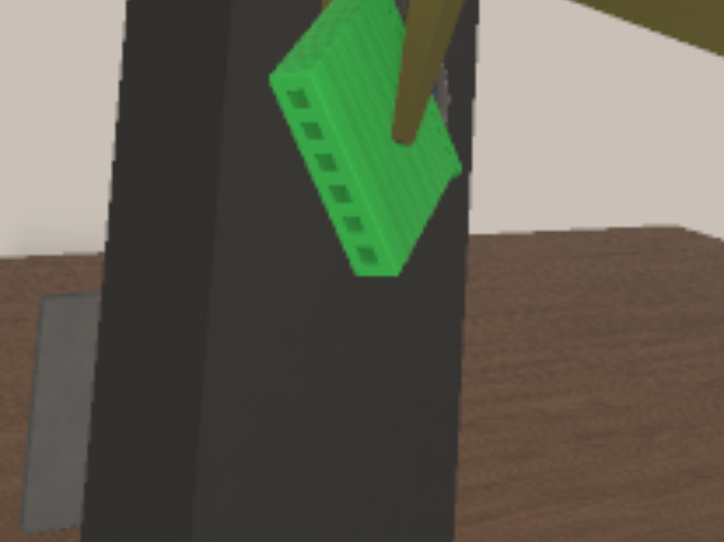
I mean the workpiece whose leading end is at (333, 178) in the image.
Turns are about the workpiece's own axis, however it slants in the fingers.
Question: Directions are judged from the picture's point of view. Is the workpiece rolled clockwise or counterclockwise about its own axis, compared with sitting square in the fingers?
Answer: counterclockwise
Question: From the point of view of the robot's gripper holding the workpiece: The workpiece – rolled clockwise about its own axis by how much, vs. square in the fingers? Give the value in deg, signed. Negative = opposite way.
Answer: 10
